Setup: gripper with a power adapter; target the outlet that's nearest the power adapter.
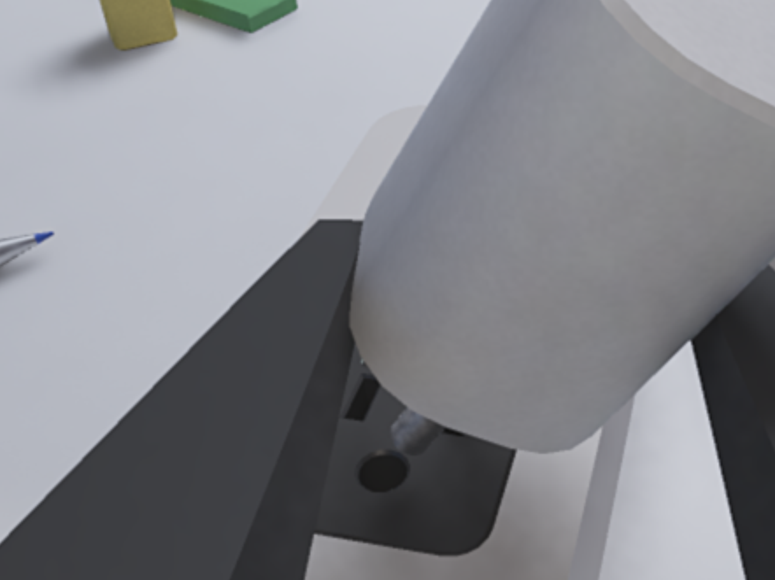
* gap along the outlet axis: 5 mm
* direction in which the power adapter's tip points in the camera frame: [-0.49, 0.61, 0.63]

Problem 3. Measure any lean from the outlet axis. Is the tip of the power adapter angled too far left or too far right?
Too far left

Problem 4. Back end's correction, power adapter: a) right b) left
b
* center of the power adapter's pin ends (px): (412, 398)
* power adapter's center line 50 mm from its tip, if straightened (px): (360, 8)

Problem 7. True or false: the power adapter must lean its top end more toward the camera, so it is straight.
False

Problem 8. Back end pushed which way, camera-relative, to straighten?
Away from the camera.

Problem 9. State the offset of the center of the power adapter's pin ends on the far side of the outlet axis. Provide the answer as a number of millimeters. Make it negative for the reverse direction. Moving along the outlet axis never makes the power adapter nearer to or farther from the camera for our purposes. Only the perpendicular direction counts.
0

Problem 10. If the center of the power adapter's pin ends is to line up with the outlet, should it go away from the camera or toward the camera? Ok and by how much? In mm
0 mm
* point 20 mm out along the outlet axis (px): (379, 310)
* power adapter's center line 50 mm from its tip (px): (643, 103)
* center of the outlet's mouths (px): (398, 434)

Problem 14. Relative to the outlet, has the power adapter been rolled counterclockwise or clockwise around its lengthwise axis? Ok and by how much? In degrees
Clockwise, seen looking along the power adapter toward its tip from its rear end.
counterclockwise, 13.1 deg
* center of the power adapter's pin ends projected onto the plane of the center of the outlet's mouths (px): (416, 428)
